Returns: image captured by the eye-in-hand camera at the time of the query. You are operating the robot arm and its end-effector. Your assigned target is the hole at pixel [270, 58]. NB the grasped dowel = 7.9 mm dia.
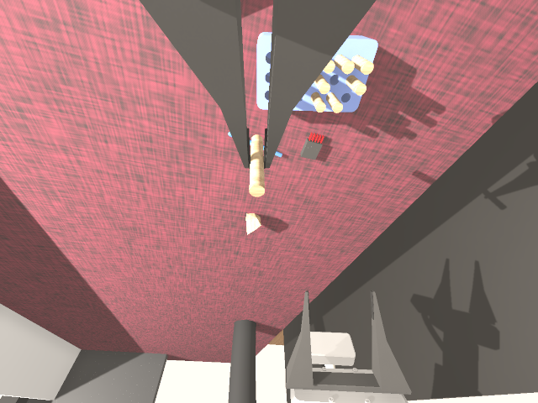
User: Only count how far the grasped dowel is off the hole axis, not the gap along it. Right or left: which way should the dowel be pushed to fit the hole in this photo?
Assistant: It should be pushed to the right.
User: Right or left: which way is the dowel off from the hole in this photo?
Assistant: It's off to the left.
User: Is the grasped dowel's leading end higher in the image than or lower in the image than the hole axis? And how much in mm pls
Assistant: lower, 35.3 mm
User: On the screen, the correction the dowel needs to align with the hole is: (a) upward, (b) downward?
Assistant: (a) upward
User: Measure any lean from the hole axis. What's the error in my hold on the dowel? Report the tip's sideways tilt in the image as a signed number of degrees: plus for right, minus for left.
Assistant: -2°
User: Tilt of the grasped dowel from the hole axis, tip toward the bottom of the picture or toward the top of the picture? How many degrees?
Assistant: up, 1 degree
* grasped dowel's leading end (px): [257, 140]
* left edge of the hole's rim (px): [265, 58]
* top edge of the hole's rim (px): [270, 51]
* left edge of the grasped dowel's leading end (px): [251, 140]
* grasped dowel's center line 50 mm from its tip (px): [257, 189]
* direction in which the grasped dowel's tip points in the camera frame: [-0.03, -0.71, 0.70]
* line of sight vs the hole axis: 9 degrees
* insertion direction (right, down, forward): [0.01, -0.69, 0.72]
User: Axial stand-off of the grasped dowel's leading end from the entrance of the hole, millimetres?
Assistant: Can't tell exactly from nearly end-on: roughly 52 to 73 mm. A side view would help.
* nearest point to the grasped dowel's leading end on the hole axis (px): [272, 81]
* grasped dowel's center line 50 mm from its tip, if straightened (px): [253, 187]
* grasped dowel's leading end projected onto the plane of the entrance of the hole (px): [259, 104]
